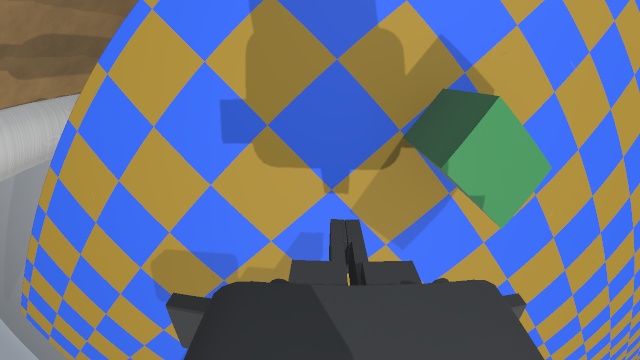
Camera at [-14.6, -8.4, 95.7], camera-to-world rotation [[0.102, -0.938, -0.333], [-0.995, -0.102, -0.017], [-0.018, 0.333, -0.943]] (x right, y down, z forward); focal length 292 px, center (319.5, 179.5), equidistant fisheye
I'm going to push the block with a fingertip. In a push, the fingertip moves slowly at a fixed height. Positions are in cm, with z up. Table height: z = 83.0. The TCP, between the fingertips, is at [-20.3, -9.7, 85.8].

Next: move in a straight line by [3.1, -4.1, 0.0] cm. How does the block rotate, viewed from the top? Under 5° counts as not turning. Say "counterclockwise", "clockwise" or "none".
none

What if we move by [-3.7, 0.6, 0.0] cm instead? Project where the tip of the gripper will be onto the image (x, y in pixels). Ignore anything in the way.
[318, 301]
